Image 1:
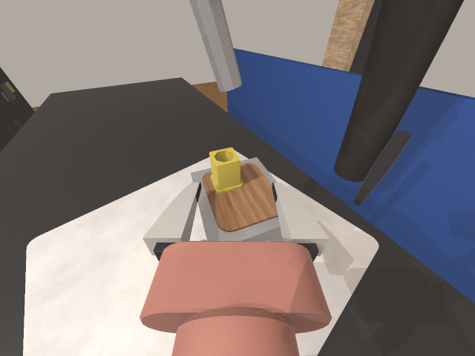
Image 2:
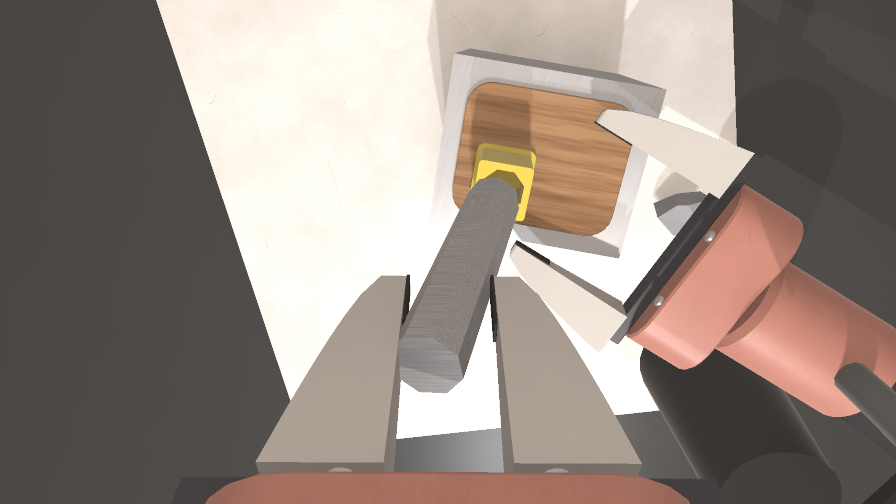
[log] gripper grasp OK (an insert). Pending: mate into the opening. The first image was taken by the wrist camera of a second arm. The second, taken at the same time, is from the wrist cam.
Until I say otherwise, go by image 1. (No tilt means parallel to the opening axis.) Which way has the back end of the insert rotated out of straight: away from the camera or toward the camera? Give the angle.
Away from the camera, 3°
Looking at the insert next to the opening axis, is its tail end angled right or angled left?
left
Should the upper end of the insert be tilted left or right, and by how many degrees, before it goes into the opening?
Right, 16 degrees
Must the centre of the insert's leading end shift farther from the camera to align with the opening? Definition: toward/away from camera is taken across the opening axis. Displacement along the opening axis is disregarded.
no
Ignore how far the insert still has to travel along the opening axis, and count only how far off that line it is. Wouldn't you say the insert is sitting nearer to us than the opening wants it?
No
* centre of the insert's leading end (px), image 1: (231, 87)
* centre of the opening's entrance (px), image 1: (224, 156)
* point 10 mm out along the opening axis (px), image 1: (223, 146)
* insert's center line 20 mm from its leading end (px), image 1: (221, 54)
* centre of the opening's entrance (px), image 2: (502, 191)
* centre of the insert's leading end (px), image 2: (493, 200)
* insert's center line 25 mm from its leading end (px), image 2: (476, 240)
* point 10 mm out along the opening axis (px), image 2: (501, 197)
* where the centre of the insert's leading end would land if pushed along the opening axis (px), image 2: (496, 166)
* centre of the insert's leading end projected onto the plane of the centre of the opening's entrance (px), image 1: (233, 151)
